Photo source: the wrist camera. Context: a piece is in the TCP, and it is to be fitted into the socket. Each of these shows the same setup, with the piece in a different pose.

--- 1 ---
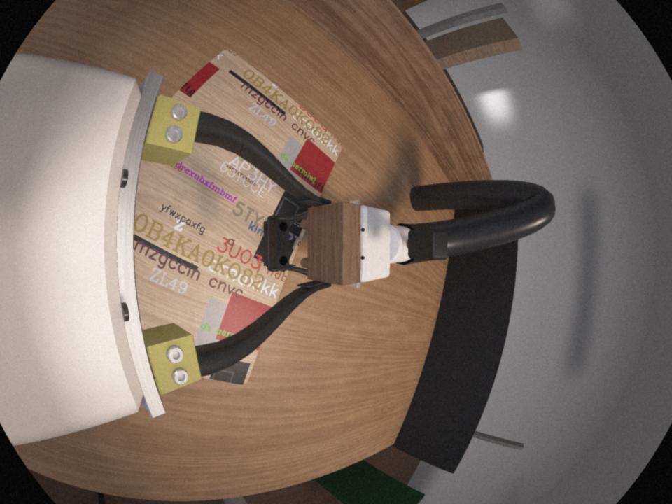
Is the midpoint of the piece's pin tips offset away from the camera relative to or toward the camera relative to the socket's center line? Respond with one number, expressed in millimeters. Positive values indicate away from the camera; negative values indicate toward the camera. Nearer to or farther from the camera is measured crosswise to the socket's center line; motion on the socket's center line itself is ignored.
0

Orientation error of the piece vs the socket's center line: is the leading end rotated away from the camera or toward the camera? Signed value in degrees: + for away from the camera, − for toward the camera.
0

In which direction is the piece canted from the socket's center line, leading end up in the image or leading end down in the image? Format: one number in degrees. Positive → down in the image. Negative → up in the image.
0

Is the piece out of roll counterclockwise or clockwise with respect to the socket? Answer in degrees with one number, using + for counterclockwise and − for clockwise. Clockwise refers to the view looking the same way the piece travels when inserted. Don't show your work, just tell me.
0

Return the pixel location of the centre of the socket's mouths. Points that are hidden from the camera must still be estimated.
(283, 243)

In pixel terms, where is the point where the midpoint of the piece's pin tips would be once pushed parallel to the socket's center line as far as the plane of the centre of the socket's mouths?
(283, 243)

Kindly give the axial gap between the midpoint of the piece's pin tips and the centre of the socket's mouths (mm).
28 mm

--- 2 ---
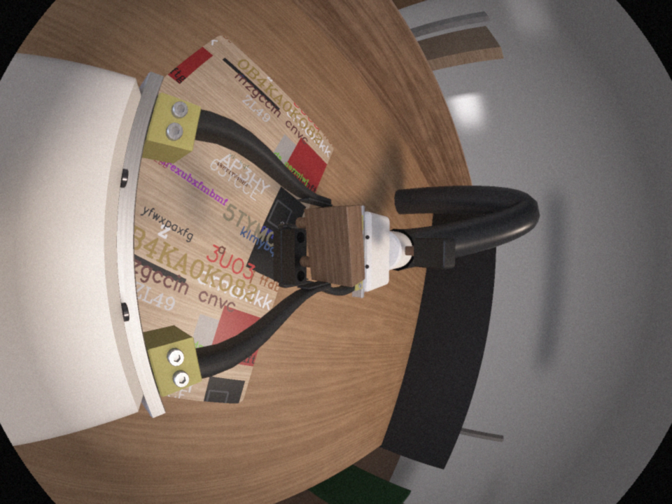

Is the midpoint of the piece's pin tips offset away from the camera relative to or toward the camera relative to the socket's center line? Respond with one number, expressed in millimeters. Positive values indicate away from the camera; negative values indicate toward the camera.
-1

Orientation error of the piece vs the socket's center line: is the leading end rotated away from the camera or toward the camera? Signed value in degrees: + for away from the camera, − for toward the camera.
-1

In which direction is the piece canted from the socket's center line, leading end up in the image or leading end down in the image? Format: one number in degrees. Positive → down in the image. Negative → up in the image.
-2

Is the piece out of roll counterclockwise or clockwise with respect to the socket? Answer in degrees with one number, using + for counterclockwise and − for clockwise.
11

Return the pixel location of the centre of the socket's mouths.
(300, 256)

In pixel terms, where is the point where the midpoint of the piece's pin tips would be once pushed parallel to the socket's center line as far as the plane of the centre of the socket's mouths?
(300, 242)

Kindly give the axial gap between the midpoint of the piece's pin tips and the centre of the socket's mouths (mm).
1 mm

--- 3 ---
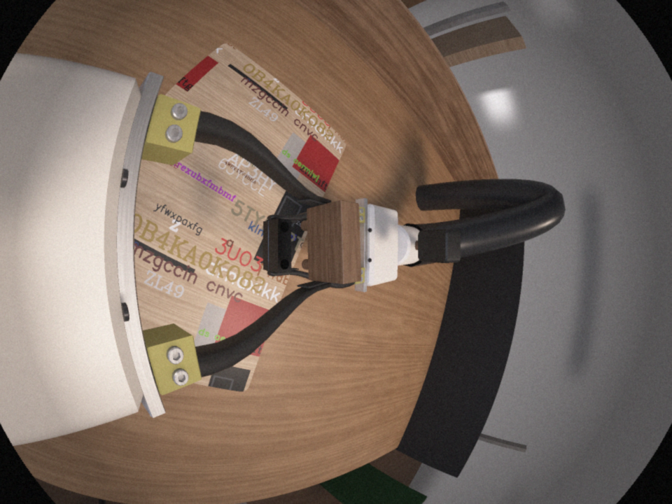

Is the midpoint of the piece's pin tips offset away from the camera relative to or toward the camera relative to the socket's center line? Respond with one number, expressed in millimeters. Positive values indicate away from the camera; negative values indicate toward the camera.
10

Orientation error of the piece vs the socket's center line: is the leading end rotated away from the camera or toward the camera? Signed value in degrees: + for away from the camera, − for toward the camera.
1

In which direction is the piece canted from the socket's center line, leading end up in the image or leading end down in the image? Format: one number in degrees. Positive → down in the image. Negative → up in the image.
3

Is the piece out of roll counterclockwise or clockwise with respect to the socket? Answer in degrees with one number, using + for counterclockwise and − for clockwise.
0

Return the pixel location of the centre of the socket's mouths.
(284, 245)

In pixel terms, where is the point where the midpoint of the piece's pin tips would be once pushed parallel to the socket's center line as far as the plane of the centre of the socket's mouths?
(295, 245)

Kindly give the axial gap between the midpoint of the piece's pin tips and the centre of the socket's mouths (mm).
13 mm

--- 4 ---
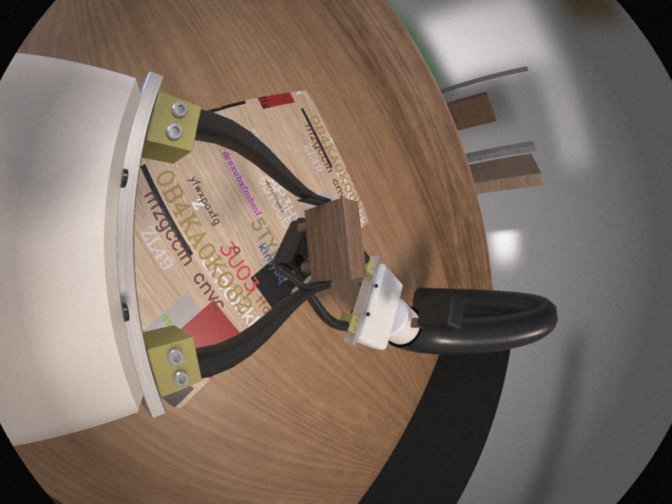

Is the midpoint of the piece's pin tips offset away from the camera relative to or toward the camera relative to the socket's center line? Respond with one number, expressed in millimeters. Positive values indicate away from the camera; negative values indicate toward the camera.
-6

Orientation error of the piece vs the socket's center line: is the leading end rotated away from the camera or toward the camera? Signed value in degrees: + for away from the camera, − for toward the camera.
-4

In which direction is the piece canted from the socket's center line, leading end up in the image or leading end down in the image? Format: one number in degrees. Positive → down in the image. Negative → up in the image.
5

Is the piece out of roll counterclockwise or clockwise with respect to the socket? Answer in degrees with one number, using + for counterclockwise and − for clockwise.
31

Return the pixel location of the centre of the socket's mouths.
(306, 243)

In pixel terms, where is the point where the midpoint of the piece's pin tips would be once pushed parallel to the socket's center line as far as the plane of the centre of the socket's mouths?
(300, 248)

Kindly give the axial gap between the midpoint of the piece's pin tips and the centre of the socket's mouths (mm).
2 mm

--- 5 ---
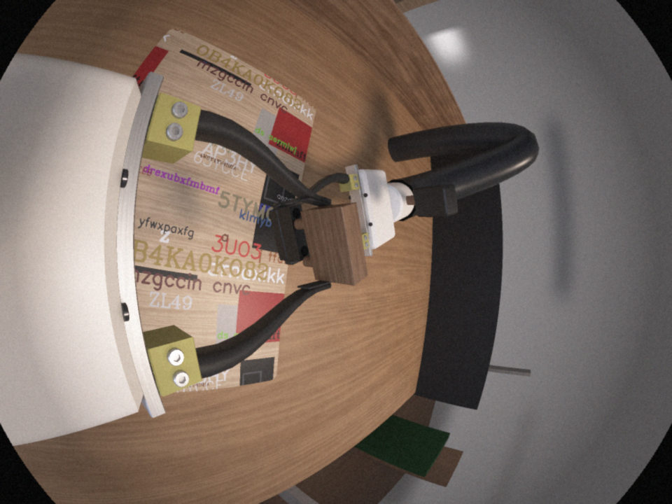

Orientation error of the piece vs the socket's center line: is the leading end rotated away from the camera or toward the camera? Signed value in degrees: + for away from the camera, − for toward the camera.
-1

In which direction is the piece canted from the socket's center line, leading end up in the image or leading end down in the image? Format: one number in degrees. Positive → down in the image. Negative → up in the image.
-2

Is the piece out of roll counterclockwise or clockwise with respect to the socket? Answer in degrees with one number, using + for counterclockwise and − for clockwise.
2

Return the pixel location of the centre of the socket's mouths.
(300, 232)

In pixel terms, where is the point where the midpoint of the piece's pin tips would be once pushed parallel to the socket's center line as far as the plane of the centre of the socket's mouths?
(301, 243)

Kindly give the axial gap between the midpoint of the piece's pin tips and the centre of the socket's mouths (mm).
1 mm
